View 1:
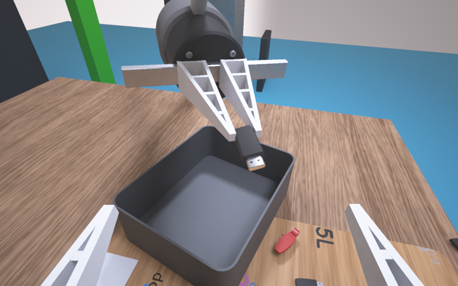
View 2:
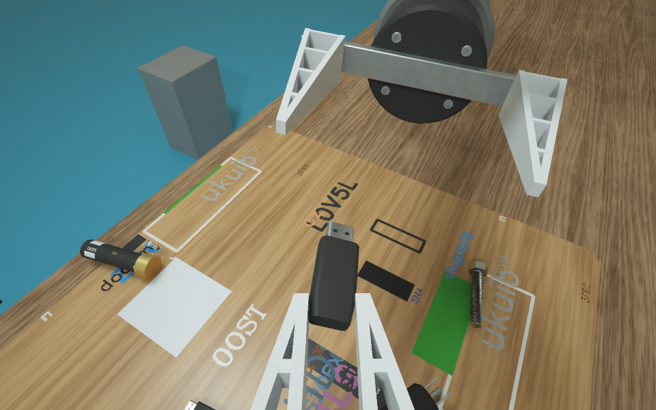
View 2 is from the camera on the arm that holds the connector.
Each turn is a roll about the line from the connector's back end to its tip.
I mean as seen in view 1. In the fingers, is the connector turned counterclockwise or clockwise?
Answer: counterclockwise
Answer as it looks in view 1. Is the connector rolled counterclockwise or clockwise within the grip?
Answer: counterclockwise
